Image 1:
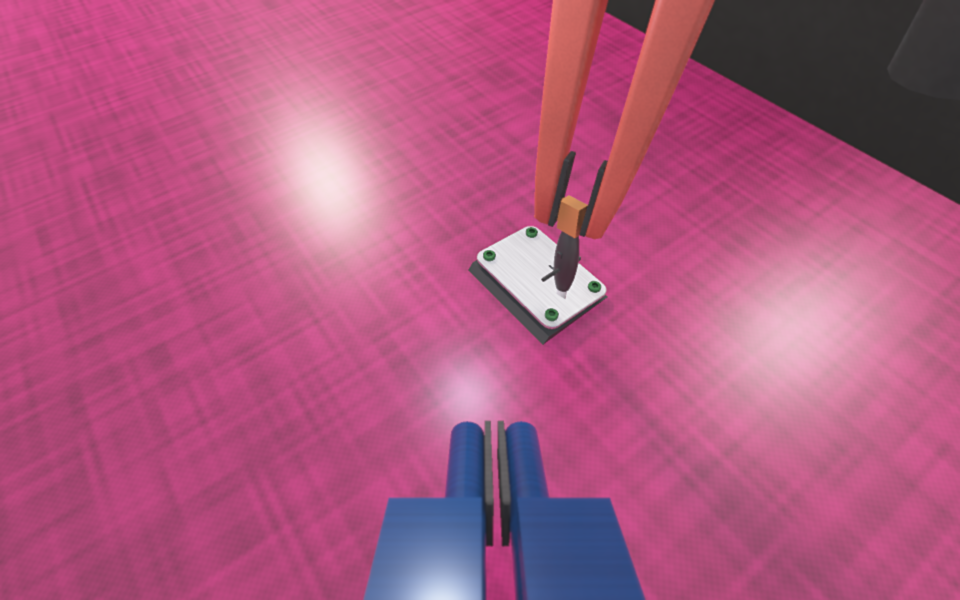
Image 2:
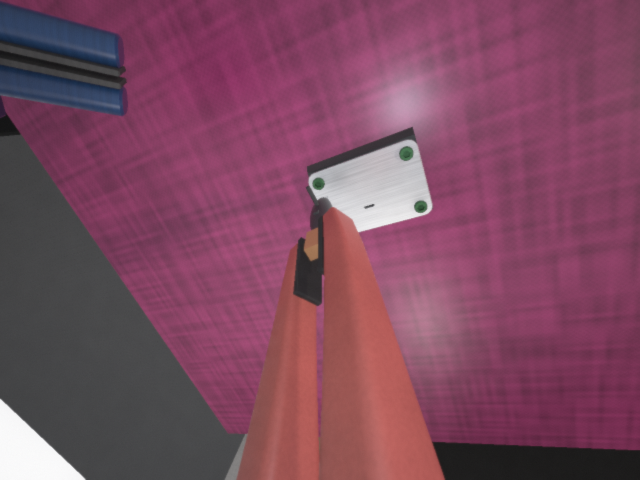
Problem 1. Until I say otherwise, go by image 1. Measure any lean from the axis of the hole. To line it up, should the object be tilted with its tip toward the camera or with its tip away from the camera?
Tilt it 7° with its tip away from the camera.
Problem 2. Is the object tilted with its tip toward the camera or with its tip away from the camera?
It's tilted 7° with its tip toward the camera.
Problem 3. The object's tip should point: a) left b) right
a
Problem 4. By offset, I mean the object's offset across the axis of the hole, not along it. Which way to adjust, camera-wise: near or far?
Far.
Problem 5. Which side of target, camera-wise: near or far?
Near.
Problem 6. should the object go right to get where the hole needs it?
no
